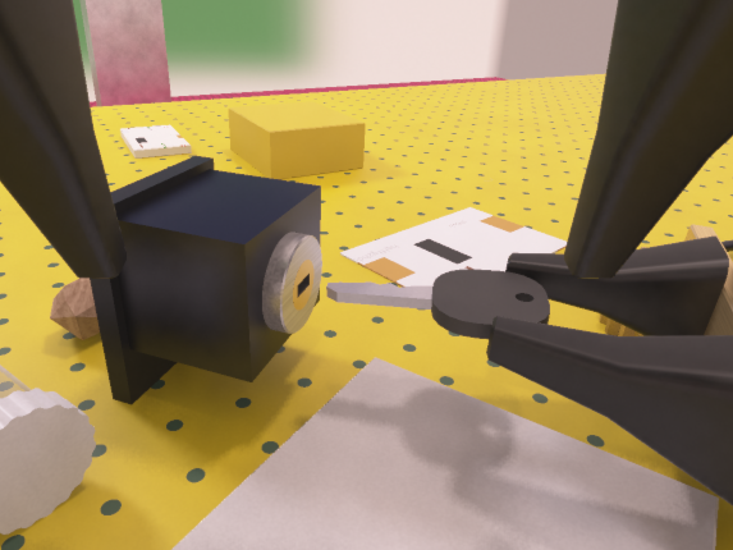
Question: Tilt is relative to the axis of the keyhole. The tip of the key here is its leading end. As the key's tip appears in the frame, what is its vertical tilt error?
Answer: Tip tilted down
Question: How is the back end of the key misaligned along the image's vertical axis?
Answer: Tilted up
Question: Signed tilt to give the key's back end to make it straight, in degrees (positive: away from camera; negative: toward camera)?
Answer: -7°
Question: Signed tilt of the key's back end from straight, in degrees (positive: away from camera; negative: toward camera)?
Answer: +7°
